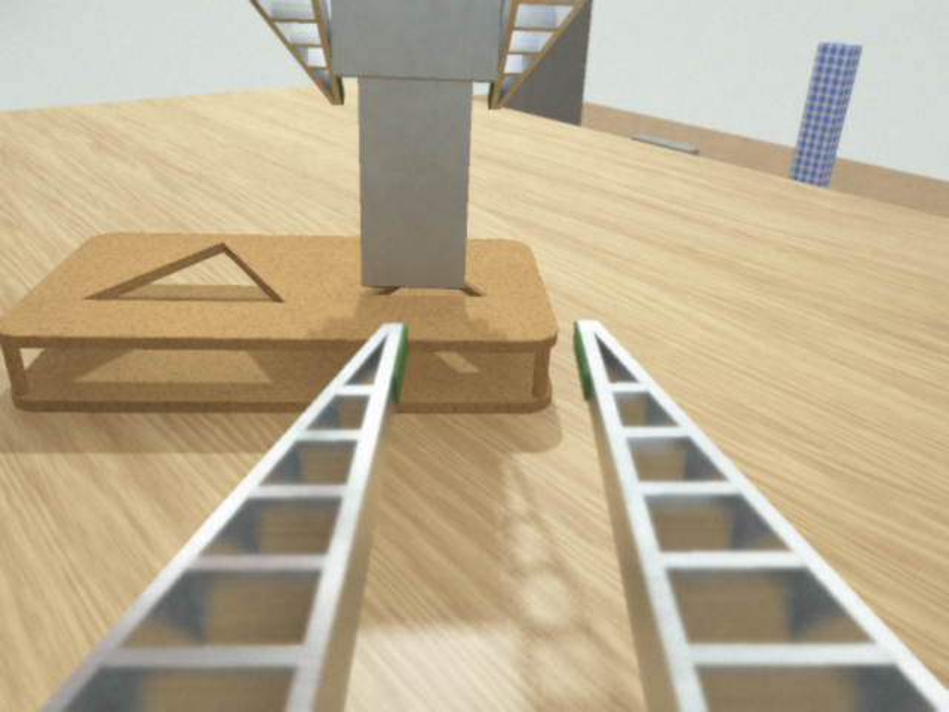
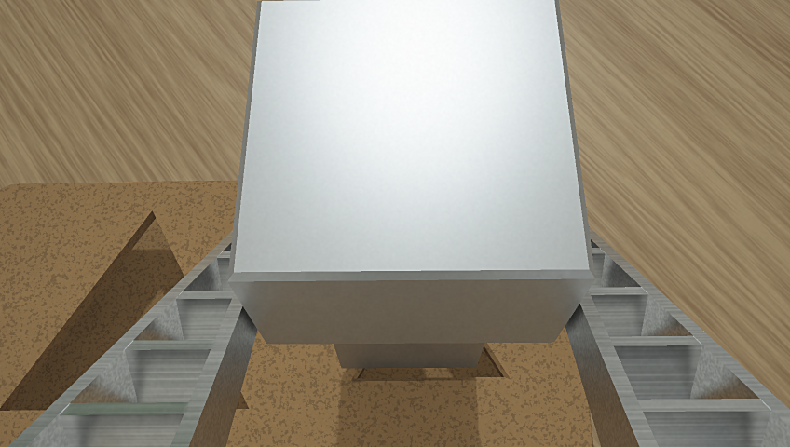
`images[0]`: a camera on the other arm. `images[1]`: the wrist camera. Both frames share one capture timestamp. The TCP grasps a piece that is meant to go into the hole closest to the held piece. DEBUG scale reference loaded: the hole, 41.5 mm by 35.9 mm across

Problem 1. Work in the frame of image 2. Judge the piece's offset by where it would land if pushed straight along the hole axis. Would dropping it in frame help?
Yes
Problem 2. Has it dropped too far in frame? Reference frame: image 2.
No
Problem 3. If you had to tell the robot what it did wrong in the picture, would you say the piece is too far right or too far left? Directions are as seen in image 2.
I'd say it's too far left.
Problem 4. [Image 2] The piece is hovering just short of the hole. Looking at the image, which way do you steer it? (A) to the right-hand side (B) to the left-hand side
A
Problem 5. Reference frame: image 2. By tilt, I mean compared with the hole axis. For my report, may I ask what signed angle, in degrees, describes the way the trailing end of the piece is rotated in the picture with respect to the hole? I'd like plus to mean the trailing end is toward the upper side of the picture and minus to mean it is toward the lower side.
+2°
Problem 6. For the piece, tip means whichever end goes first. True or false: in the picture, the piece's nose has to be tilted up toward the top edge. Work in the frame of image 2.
True
